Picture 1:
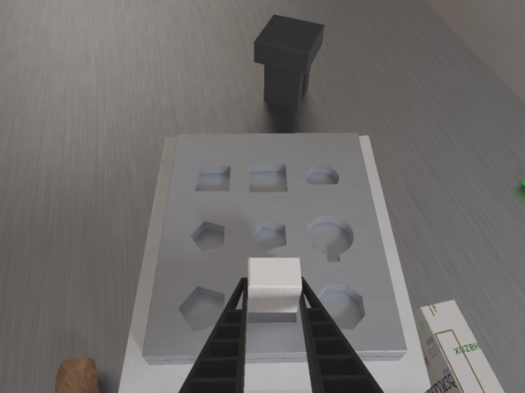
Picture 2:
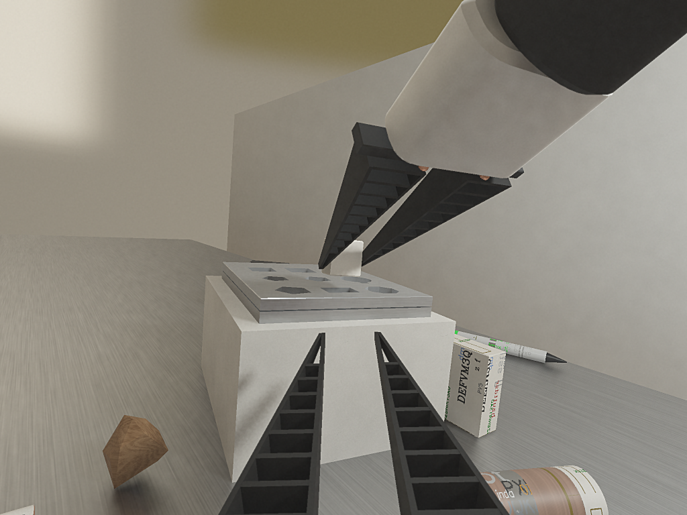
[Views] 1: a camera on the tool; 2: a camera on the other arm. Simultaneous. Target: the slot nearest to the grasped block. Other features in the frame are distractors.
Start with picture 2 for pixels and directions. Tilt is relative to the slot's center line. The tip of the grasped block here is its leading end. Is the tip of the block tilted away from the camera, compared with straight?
No
